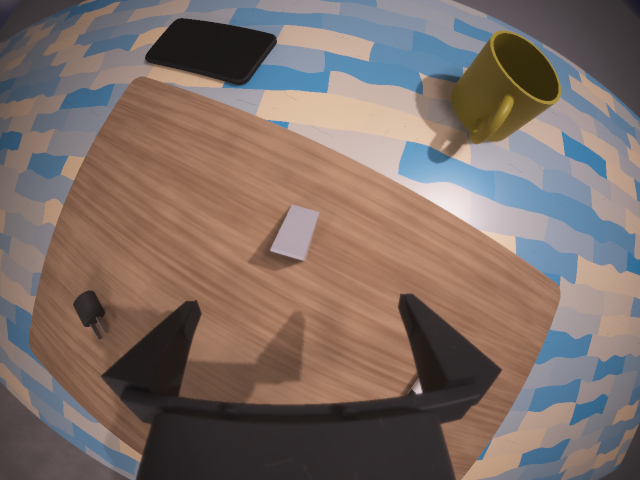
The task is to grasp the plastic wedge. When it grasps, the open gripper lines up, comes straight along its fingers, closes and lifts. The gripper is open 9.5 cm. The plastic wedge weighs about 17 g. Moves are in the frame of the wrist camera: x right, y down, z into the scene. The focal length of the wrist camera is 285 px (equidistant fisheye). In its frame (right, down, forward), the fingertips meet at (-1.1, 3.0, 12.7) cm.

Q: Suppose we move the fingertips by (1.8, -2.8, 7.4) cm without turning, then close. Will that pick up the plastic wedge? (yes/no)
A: yes

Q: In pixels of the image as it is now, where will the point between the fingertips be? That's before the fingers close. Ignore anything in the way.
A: (331, 242)

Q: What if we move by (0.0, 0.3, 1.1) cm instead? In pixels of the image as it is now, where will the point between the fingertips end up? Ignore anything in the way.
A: (298, 306)

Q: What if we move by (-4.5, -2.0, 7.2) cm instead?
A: (242, 254)

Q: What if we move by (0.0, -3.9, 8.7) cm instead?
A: (305, 228)

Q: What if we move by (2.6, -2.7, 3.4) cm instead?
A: (346, 244)

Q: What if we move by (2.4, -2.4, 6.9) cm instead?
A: (338, 249)

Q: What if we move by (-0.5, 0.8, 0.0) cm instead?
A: (287, 322)

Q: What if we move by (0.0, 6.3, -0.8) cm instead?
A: (298, 429)
